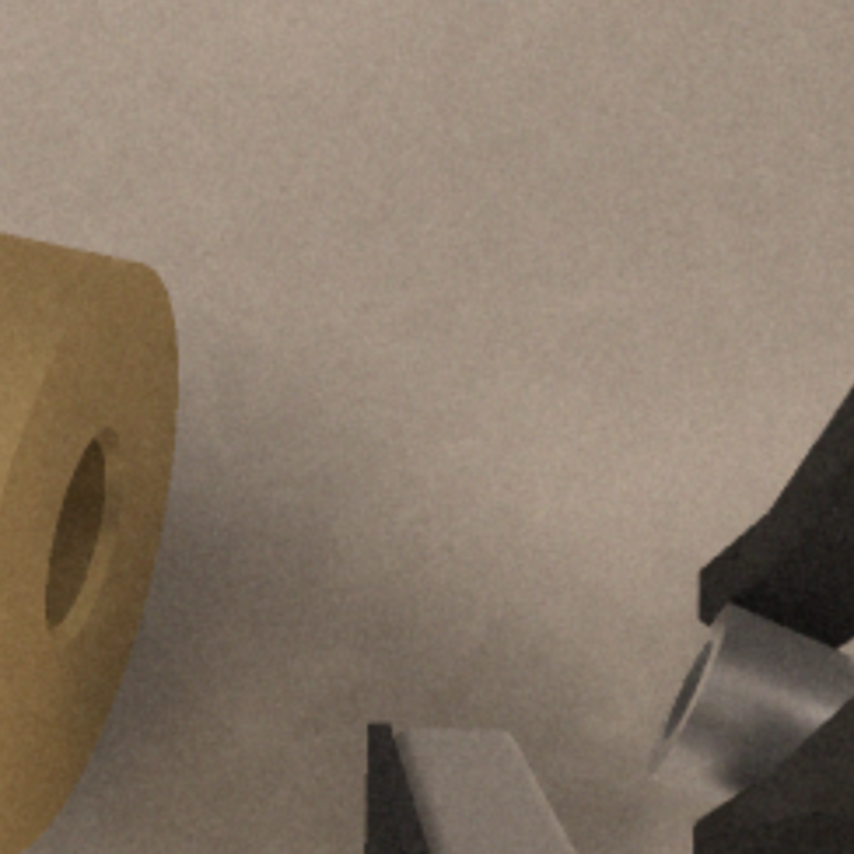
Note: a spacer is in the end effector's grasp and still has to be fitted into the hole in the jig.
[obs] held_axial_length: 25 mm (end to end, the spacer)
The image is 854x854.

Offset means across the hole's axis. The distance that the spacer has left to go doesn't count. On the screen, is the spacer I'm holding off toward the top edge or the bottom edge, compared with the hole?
bottom
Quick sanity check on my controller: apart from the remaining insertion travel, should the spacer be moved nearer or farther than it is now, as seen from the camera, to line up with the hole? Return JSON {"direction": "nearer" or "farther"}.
{"direction": "nearer"}
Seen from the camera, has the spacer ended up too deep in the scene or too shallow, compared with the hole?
Too deep
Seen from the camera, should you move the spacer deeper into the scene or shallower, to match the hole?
Shallower
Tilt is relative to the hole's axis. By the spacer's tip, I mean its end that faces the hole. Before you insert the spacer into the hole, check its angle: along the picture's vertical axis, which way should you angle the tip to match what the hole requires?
Down
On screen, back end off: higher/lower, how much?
Lower, 10.3°
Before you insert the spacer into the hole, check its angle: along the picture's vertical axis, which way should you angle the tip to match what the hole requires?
Down
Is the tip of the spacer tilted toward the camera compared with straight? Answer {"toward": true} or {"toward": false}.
{"toward": true}
